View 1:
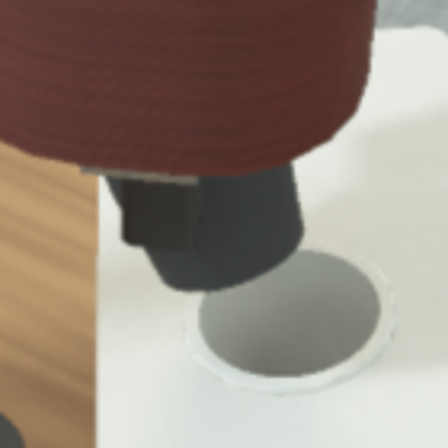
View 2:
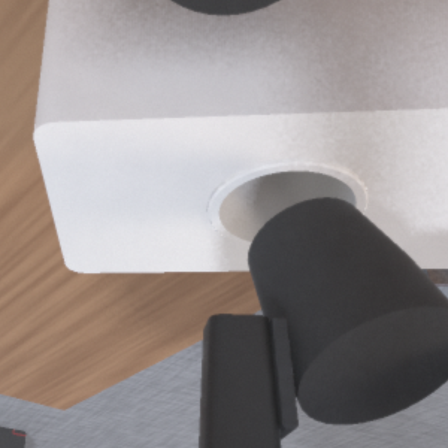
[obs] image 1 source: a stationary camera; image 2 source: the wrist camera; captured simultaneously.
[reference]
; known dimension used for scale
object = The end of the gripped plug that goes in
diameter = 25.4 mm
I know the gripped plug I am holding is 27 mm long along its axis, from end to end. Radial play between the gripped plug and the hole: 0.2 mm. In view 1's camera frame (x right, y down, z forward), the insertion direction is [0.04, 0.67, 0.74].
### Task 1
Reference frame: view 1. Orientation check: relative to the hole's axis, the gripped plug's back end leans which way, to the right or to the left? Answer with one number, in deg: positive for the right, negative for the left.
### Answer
-12

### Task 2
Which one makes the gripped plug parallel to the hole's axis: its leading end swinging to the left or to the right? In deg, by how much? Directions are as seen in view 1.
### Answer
Left, 12°
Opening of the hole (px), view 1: [289, 312]
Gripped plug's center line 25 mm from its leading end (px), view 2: [379, 360]
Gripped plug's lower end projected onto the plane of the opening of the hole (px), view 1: [238, 311]
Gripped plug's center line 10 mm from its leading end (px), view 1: [208, 189]

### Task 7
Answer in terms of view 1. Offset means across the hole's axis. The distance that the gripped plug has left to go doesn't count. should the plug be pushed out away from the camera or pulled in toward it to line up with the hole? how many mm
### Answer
pulled in toward the camera, 1.4 mm

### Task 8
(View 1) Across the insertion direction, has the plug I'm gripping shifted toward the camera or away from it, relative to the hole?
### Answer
It has shifted away from the camera.
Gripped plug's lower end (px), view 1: [231, 250]
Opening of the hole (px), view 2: [286, 210]
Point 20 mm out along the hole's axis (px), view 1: [278, 209]

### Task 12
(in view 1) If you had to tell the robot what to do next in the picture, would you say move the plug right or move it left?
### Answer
I'd say move it right.

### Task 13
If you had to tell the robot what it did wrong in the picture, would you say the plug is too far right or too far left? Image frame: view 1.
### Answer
I'd say it's too far left.
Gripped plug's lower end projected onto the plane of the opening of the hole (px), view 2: [296, 189]

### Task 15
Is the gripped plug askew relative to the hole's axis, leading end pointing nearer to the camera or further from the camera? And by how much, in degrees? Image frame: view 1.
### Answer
Nearer, 16°
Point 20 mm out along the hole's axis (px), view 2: [300, 305]
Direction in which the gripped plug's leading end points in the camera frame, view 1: [0.28, 0.81, 0.52]
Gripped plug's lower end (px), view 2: [305, 244]

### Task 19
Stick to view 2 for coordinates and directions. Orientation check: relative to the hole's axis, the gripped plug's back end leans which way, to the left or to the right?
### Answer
Right
